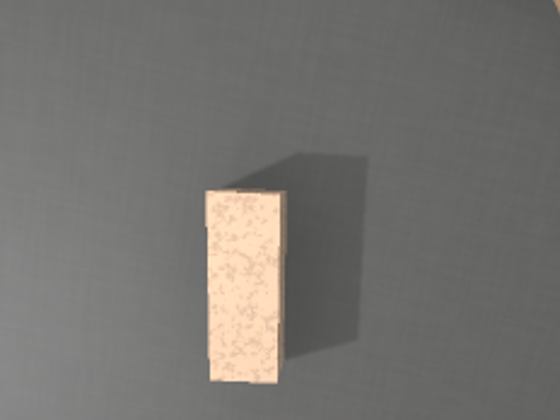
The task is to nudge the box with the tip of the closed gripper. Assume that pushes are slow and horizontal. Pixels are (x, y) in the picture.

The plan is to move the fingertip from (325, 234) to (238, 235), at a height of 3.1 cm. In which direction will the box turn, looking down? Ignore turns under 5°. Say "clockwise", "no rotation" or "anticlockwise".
anticlockwise
